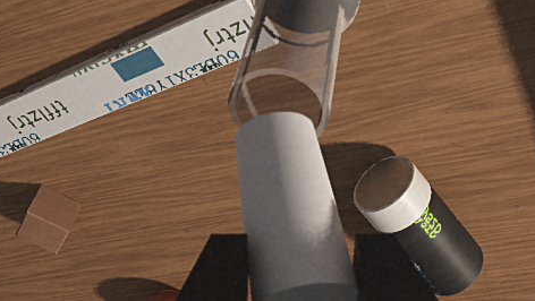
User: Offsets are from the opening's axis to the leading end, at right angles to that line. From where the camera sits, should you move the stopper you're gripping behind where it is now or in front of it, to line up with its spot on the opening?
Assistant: In front

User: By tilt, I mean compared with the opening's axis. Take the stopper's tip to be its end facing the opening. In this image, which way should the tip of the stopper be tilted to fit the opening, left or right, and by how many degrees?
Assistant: Right, 20.3 degrees

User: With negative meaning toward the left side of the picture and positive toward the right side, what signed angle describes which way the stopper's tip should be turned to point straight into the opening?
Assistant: +20.3°

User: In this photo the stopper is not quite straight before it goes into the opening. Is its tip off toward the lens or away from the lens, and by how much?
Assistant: Toward the lens, 14.3°
